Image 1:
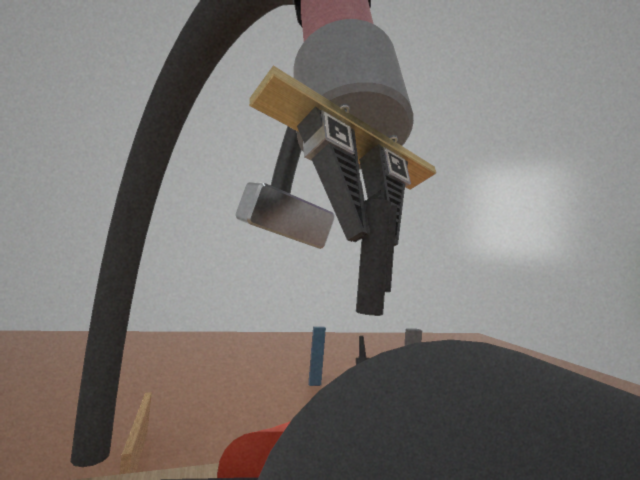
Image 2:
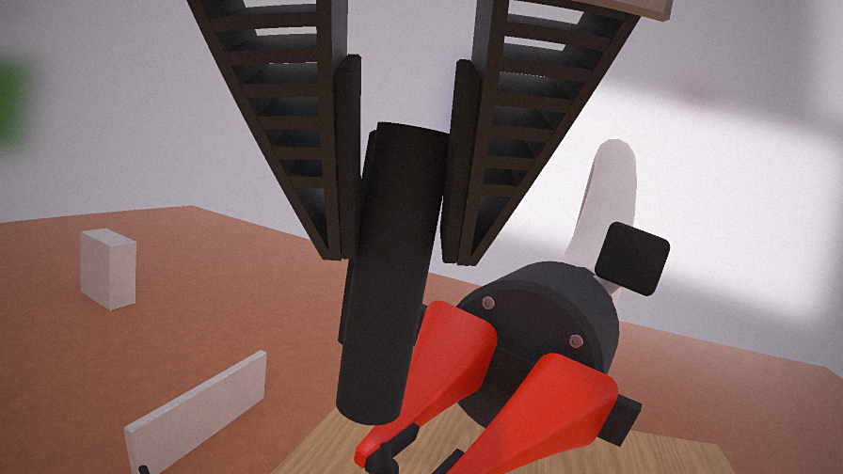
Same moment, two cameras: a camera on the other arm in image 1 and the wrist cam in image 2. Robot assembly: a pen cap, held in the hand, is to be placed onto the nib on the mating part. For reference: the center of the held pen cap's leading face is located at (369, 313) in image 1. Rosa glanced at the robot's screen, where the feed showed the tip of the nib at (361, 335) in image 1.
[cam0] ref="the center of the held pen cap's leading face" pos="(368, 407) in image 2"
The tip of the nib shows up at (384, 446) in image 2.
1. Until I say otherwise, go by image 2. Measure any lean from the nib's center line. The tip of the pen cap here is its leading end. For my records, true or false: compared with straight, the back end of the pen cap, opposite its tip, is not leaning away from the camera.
False

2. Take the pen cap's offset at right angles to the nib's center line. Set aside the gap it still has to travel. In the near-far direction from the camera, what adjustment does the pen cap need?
Move it nearer the camera.

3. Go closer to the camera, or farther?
Closer.

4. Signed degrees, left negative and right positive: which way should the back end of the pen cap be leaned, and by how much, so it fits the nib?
-9°
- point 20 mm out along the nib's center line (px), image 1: (358, 287)
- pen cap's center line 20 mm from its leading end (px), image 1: (373, 265)
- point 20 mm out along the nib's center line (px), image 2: (385, 377)
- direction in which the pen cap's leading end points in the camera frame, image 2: [-0.18, 0.97, 0.18]
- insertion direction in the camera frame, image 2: [-0.06, 0.87, 0.50]
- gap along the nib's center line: 9 mm
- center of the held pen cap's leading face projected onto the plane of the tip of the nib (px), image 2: (369, 435)
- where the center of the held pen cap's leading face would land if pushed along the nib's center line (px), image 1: (370, 335)
